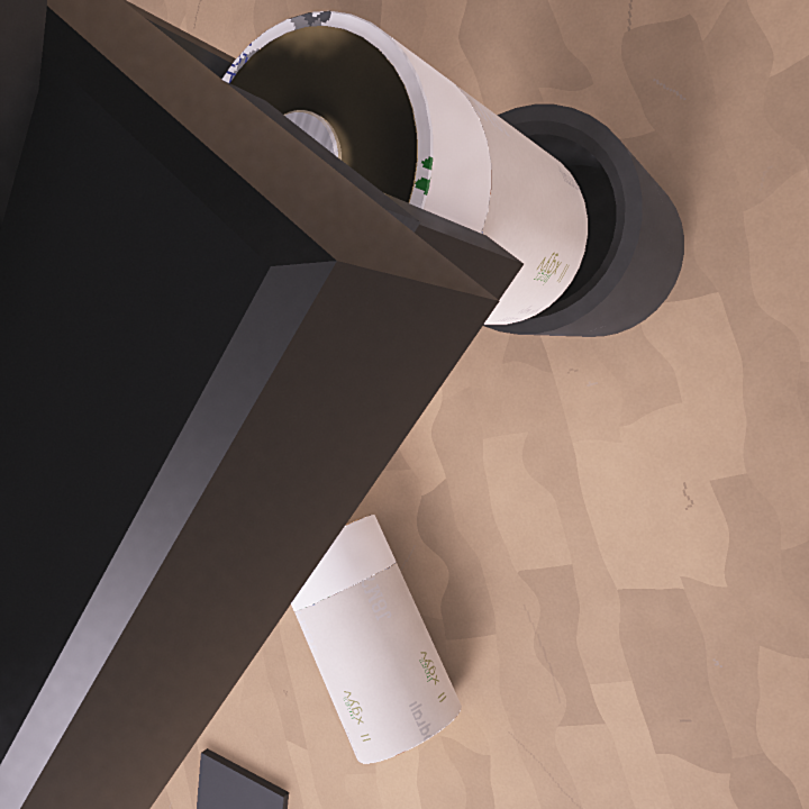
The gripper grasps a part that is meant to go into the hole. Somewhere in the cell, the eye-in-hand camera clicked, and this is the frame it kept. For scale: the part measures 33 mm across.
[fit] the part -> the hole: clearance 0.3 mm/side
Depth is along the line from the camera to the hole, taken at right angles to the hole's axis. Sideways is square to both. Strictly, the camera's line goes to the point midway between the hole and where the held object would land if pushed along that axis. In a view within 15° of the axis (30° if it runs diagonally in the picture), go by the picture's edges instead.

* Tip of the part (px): [500, 235]
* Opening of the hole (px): [525, 221]
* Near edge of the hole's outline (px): [604, 252]
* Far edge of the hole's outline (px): [454, 192]
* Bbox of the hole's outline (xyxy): [447, 132, 613, 308]
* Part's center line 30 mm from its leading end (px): [426, 210]
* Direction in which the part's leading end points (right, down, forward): [0.48, -0.08, 0.87]
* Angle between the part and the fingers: 5°
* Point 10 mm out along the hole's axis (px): [507, 213]
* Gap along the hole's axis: 7 mm
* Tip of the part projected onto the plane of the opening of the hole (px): [513, 240]
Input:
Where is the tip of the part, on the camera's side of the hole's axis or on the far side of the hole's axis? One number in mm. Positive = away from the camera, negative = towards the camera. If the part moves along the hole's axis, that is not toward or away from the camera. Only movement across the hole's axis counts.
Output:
1
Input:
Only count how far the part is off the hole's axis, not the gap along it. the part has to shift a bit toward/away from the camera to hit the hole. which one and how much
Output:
toward, 1 mm
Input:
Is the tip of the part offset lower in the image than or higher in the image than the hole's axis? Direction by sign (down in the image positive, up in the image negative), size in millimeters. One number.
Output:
4
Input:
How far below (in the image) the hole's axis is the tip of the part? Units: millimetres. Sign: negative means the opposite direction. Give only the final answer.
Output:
4
